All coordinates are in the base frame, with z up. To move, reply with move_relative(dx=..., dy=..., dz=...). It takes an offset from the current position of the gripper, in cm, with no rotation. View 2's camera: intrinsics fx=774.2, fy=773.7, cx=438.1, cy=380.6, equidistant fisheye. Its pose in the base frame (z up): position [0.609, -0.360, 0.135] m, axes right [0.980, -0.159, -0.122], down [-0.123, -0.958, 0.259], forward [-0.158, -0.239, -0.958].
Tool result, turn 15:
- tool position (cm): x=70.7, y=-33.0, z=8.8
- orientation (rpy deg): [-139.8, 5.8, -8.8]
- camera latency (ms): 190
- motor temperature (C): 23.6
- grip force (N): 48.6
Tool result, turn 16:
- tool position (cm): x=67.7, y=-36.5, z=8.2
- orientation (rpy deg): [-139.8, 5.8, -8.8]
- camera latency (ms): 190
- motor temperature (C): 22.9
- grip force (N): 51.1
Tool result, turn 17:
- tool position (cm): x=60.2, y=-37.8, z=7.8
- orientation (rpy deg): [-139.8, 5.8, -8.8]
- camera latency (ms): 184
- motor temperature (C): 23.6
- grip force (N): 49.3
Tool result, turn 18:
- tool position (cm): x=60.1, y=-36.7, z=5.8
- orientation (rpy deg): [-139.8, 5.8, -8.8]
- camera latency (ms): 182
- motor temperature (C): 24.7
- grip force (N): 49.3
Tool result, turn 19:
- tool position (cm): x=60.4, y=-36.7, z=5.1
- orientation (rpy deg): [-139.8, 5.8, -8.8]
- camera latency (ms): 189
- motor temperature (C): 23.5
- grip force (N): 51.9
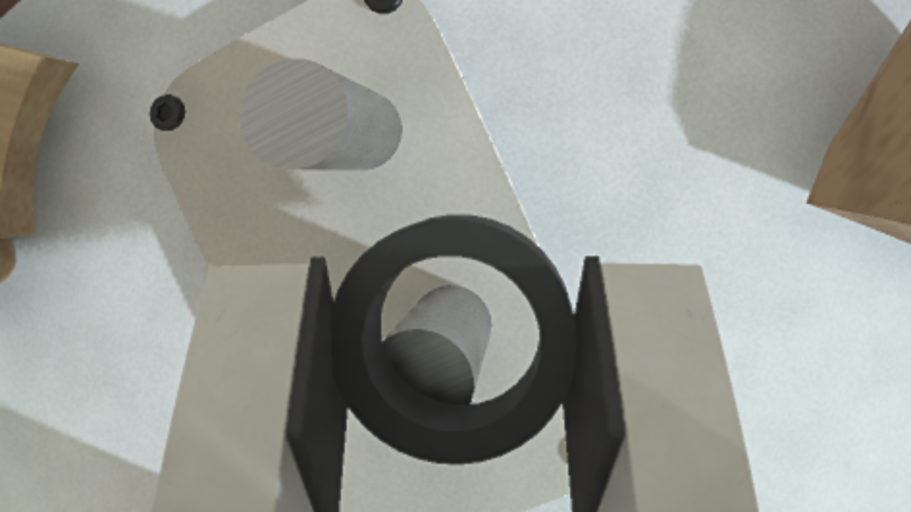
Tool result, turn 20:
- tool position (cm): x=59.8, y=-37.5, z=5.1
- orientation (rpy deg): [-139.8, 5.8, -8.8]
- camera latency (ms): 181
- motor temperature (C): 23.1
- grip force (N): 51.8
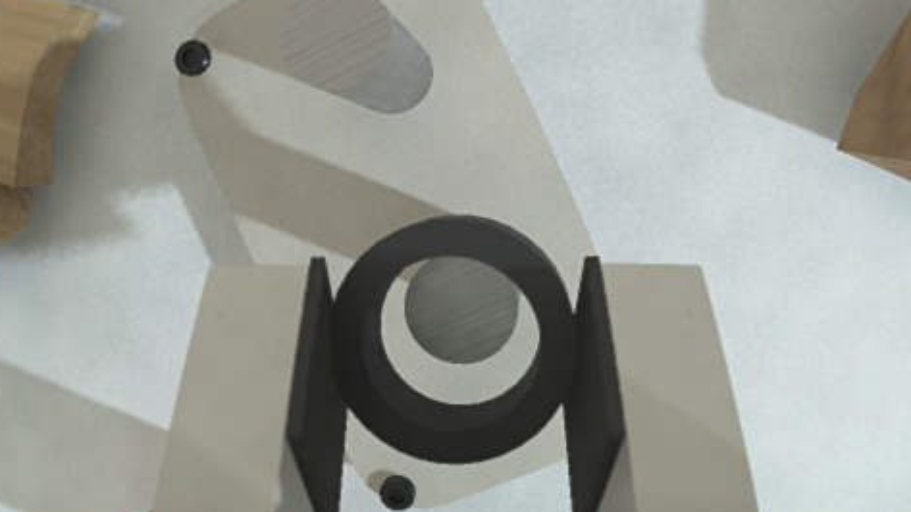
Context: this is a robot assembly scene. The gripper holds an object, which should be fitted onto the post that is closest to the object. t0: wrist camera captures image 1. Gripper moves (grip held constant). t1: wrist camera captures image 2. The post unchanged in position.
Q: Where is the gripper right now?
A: x=59.8, y=-37.5, z=5.1
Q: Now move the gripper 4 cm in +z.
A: move_relative(dx=0.0, dy=0.0, dz=4.0)
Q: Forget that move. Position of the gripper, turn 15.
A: x=70.7, y=-33.0, z=8.8
